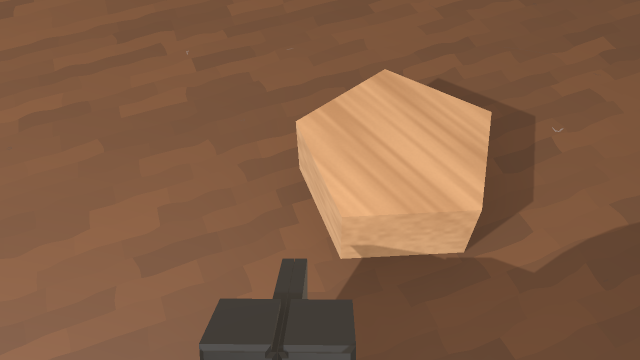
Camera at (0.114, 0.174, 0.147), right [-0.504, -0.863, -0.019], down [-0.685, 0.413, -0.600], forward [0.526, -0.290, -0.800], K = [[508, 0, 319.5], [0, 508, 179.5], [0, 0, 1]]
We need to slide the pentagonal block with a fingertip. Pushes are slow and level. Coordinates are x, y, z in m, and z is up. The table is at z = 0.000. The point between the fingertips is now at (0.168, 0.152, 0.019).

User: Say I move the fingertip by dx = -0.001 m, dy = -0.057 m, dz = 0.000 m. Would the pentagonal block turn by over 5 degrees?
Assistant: Yes
